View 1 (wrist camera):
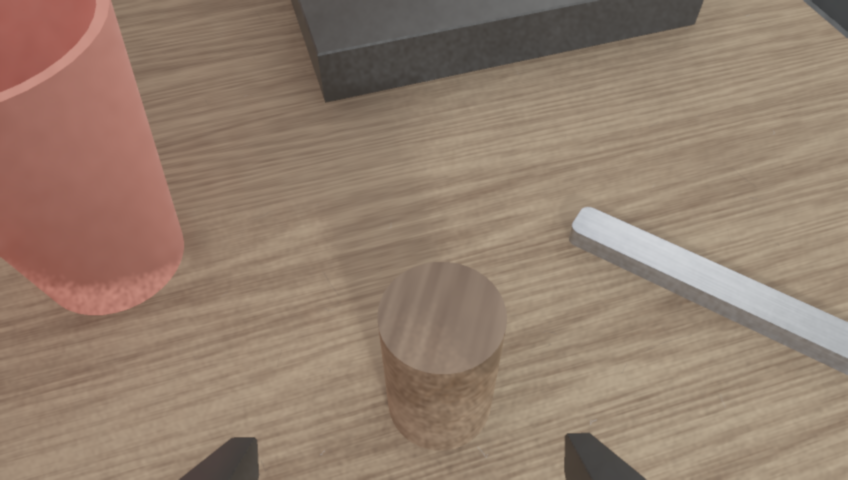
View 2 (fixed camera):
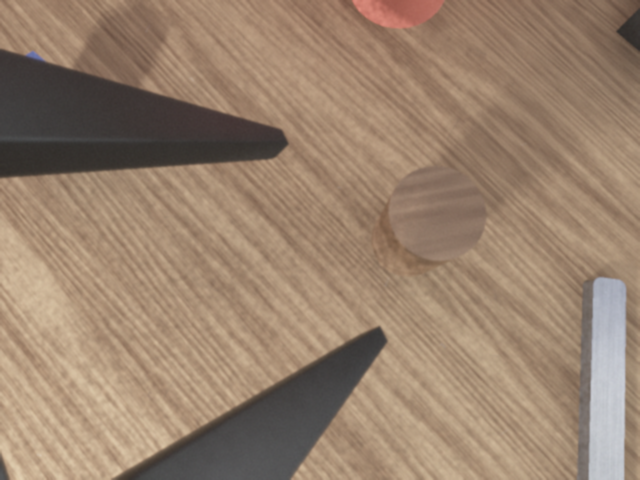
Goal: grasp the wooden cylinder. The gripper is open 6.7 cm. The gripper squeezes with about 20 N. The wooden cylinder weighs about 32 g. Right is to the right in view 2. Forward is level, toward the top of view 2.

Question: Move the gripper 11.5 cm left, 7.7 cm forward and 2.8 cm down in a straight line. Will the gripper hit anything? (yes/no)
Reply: no
